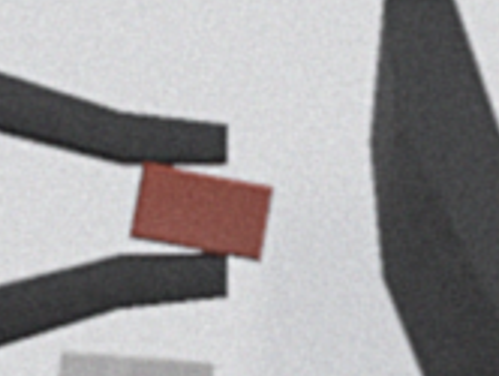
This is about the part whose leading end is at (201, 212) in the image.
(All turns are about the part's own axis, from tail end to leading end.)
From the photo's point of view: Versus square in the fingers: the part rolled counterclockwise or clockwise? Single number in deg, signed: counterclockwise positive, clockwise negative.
-10
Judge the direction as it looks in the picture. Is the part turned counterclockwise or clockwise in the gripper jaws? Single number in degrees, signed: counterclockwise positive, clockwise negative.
-10
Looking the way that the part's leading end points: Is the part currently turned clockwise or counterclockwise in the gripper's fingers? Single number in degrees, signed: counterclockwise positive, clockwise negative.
+10
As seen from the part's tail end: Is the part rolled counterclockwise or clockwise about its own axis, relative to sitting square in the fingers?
counterclockwise
